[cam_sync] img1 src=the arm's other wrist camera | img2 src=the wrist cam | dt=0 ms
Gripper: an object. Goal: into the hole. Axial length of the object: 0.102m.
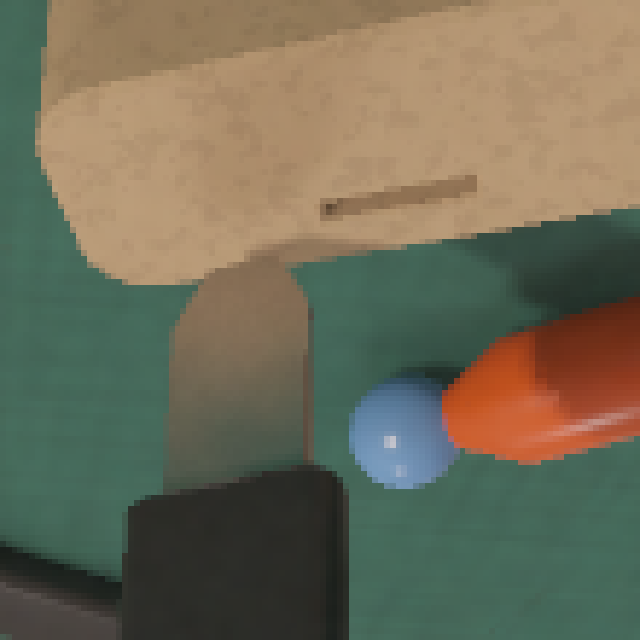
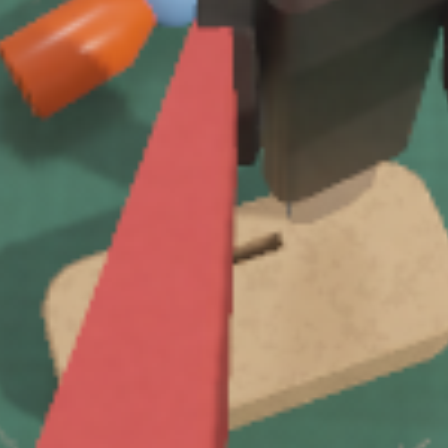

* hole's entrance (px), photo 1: (399, 200)
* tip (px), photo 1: (242, 265)
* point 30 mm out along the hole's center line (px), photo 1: (403, 436)
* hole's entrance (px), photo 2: (236, 254)
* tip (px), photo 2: (328, 212)
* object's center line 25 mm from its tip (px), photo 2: (333, 168)
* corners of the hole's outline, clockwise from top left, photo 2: (189, 261), (277, 231), (283, 247), (194, 277)
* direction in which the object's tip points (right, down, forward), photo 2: [0.07, 0.49, 0.87]
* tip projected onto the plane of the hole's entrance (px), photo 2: (327, 221)
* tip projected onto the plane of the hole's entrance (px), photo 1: (243, 230)
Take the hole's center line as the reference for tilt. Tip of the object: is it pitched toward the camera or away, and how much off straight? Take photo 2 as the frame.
Away, 3°
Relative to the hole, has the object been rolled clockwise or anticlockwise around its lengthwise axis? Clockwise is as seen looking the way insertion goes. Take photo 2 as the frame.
anticlockwise
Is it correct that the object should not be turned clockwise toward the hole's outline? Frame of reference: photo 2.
No
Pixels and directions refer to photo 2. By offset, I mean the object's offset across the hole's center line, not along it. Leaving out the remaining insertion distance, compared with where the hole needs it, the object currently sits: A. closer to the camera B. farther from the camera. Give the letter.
B
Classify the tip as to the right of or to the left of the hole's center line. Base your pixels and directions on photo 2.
right
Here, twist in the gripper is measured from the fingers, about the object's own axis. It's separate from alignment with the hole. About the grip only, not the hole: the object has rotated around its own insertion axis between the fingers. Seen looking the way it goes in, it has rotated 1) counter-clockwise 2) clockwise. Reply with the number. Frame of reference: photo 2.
1
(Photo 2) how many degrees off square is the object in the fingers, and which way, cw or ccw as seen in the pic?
25° ccw
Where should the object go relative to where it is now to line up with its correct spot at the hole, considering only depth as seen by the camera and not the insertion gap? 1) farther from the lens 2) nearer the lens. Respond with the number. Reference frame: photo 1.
2
